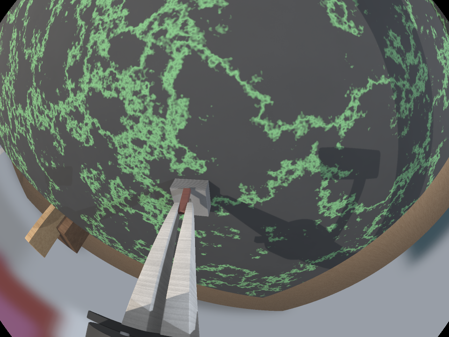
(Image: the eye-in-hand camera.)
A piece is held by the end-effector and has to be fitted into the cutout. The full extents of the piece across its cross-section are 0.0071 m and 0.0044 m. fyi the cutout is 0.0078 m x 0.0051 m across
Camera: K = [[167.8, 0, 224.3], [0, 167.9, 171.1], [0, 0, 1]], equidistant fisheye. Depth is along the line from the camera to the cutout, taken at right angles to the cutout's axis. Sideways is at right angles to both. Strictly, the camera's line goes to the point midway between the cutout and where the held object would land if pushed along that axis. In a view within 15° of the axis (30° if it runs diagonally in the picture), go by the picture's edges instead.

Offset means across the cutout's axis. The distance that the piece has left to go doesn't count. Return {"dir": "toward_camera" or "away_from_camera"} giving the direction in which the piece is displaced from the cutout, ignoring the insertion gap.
{"dir": "toward_camera"}

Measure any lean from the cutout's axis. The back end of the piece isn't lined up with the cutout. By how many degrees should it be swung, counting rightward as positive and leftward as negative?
-6.7°

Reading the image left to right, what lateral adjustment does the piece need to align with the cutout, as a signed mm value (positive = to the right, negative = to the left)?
+4.3 mm
